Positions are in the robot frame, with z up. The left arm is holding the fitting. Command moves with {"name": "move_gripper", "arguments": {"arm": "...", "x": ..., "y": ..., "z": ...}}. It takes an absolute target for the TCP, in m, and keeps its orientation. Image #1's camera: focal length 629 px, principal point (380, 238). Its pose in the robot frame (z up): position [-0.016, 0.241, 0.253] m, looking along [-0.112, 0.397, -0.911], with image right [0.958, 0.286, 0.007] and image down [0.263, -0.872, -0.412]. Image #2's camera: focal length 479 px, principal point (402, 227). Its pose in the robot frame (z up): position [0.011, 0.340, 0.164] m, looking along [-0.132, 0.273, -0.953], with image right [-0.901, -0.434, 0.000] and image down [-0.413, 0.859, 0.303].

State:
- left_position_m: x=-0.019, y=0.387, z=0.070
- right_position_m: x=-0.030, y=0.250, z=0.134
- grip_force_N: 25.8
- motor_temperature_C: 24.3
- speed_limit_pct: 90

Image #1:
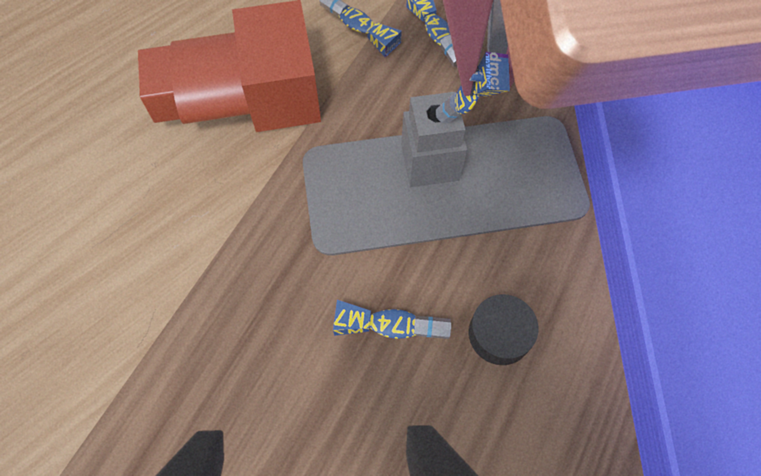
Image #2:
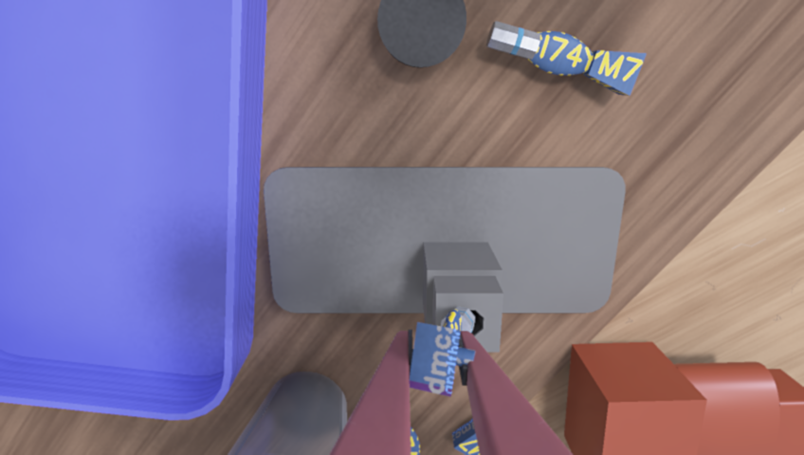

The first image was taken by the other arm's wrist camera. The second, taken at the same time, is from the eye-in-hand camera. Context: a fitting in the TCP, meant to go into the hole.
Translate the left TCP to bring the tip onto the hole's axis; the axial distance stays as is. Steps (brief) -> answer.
Now at x=-0.019, y=0.387, z=0.070
Move by x=-0.003, y=0.001, z=0.000
x: -0.019 - 0.003 = -0.022
y: 0.387 + 0.001 = 0.388
z: 0.070 + 0.000 = 0.070
Answer: {"name": "move_gripper", "arguments": {"arm": "left", "x": -0.022, "y": 0.388, "z": 0.070}}

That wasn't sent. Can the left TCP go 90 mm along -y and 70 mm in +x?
{"name": "move_gripper", "arguments": {"arm": "left", "x": 0.051, "y": 0.297, "z": 0.070}}
